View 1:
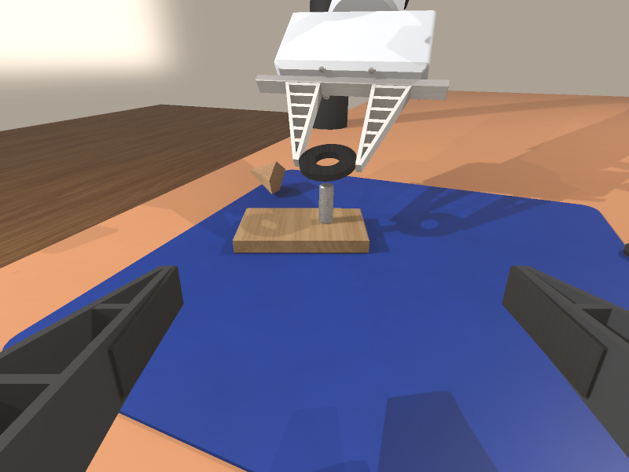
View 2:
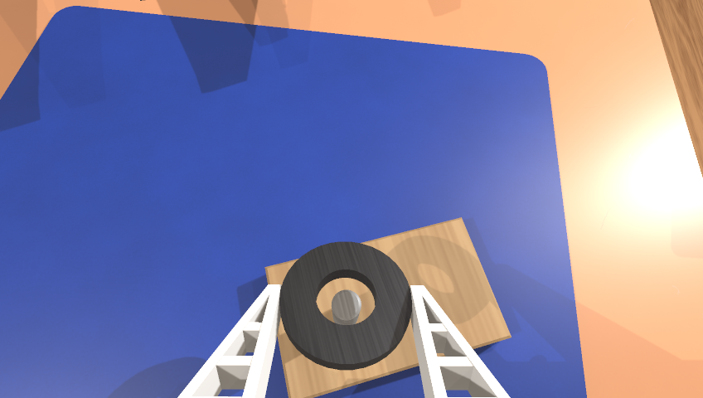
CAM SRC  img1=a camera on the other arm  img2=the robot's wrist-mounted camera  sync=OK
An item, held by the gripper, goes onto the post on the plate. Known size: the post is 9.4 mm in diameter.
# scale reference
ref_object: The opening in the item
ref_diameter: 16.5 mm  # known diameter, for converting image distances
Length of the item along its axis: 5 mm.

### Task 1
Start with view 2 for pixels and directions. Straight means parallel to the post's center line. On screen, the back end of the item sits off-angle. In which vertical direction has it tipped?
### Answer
Up

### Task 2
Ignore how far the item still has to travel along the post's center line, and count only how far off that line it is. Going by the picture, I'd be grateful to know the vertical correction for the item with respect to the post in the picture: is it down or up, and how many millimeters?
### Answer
Up, 2 mm

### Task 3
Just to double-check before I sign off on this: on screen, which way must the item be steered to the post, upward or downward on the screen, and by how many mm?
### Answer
Upward, 2 mm
